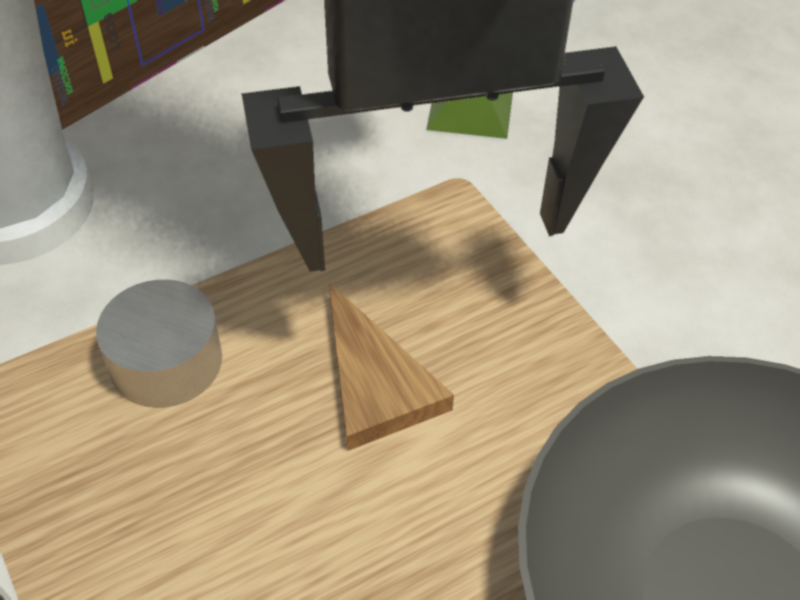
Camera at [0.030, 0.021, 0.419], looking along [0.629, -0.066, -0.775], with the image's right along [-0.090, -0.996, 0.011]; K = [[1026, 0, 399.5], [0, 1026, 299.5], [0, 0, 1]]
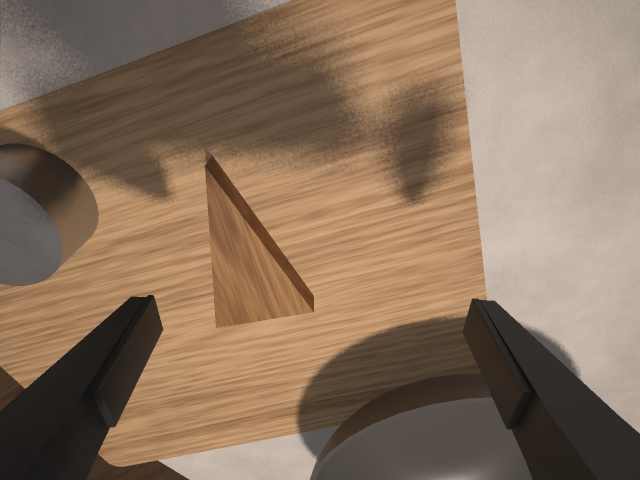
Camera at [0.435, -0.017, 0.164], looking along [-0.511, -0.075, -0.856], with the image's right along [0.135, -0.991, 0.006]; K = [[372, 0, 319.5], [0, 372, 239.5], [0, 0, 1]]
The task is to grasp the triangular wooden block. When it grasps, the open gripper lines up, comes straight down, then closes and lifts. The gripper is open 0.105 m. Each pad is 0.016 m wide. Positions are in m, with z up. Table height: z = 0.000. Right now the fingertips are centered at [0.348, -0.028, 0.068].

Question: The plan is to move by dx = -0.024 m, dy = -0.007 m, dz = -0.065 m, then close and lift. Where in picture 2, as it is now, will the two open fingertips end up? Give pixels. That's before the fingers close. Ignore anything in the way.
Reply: [222, 262] and [421, 264]

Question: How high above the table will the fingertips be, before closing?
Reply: 0.003 m

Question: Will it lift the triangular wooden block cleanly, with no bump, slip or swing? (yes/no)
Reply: no
